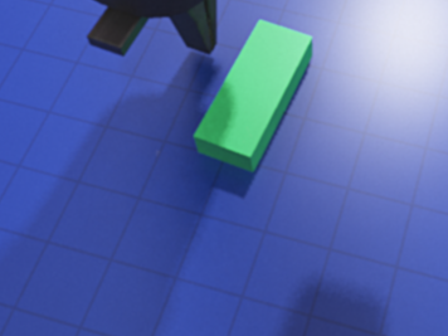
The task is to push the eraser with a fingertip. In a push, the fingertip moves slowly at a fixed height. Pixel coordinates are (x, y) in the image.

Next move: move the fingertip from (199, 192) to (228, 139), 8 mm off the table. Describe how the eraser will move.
It slides along with almost no turn.
